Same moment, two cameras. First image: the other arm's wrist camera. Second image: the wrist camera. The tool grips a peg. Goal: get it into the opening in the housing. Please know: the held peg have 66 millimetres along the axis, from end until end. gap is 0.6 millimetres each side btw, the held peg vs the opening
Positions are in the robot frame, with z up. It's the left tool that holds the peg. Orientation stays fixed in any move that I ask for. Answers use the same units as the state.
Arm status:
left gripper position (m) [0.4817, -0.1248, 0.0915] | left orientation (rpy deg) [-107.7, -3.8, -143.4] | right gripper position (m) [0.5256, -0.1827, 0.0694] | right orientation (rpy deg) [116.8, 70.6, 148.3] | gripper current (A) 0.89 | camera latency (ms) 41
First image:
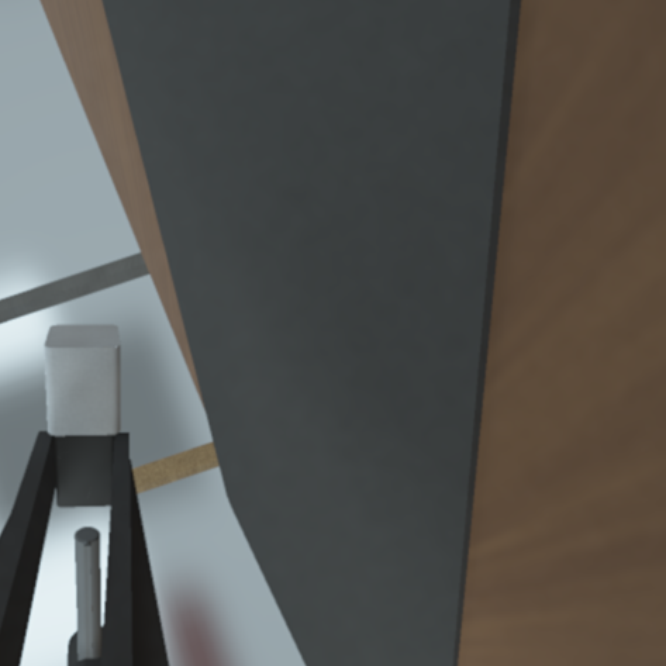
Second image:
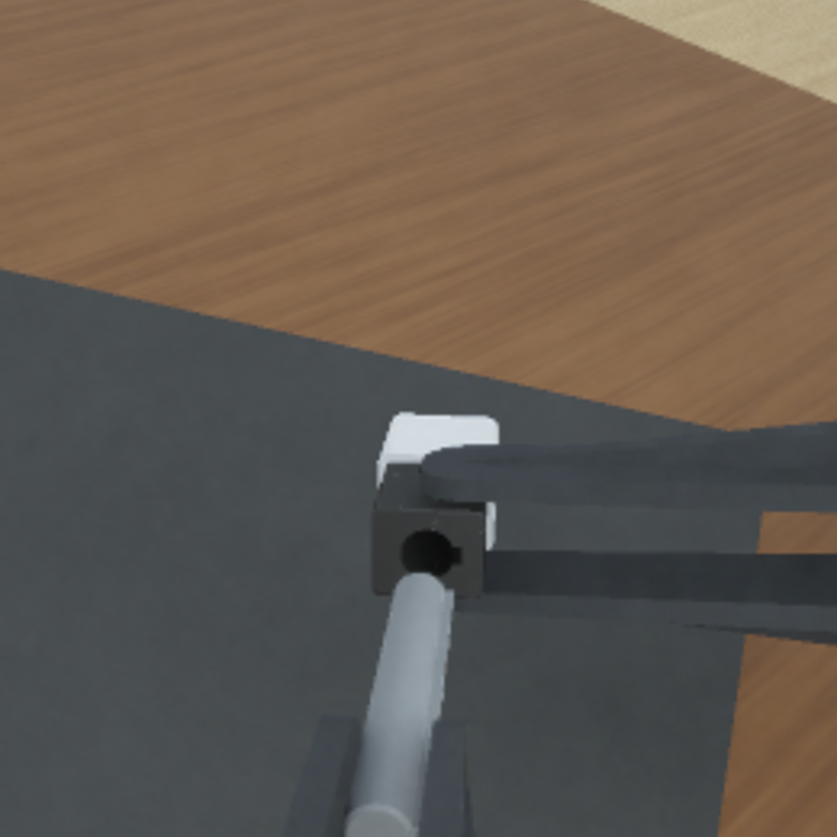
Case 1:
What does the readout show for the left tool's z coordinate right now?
0.0915 m
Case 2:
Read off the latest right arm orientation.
[116.8, 70.6, 148.3]
